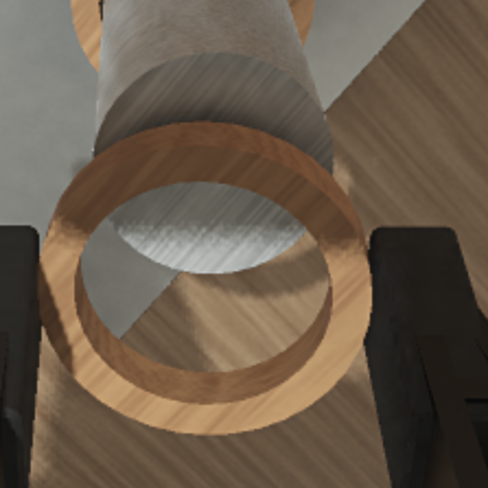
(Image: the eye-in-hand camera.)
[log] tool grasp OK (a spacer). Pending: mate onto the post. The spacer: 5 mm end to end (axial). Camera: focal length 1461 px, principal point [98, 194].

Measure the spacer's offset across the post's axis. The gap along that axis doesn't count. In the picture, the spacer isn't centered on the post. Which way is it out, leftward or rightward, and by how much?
Leftward, 1.7 mm
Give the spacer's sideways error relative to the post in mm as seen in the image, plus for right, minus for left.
-1.7 mm
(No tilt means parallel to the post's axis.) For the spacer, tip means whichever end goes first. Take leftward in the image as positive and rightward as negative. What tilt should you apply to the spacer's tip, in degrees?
5°
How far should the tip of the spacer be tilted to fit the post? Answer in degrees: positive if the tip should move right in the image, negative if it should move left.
-5°
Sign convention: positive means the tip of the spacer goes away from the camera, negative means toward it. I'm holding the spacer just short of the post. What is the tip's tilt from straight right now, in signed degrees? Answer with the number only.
-2
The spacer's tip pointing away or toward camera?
toward
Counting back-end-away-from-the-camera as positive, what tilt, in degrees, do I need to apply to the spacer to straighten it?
-2 degrees
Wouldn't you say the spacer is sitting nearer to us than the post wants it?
No
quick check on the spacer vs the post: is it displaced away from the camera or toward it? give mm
away from the camera, 9.5 mm
